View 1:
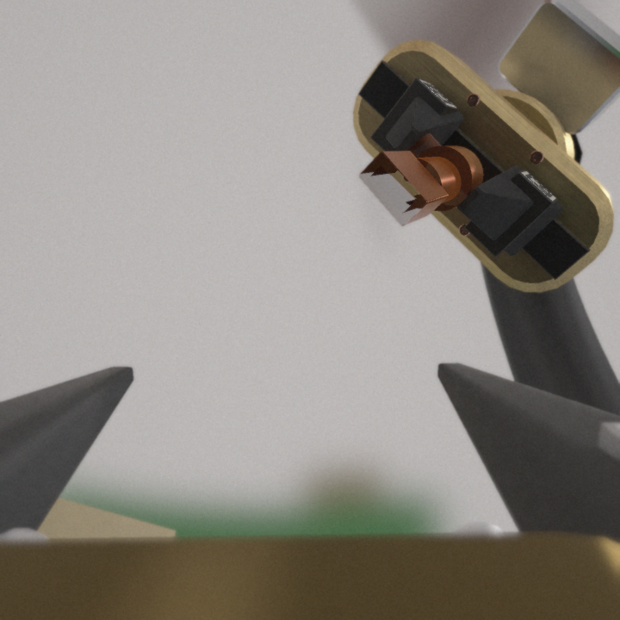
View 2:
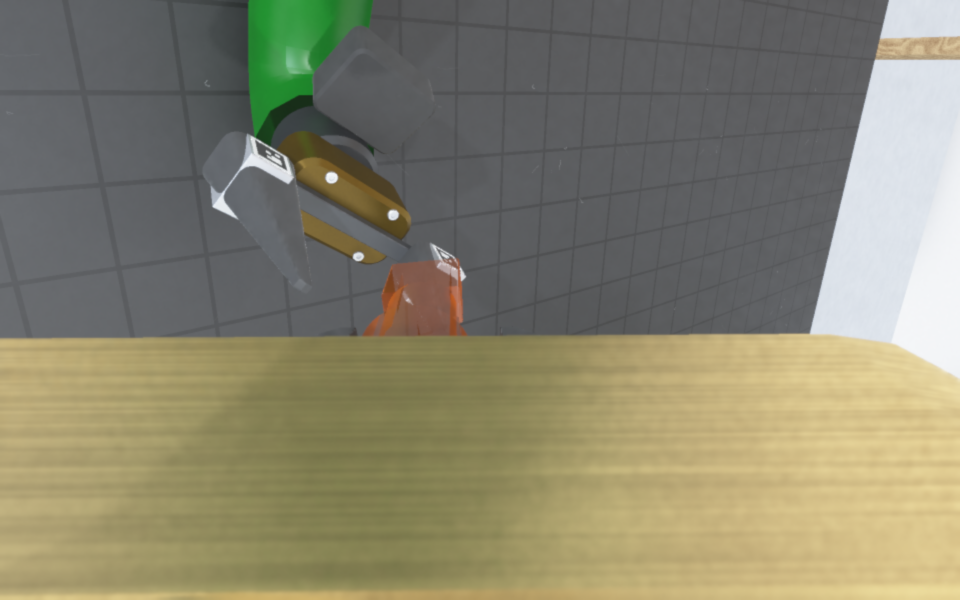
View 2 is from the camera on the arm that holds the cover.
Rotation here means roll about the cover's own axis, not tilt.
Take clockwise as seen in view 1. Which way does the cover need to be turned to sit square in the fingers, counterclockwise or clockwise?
Counterclockwise
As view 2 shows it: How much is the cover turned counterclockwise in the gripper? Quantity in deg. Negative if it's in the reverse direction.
+5
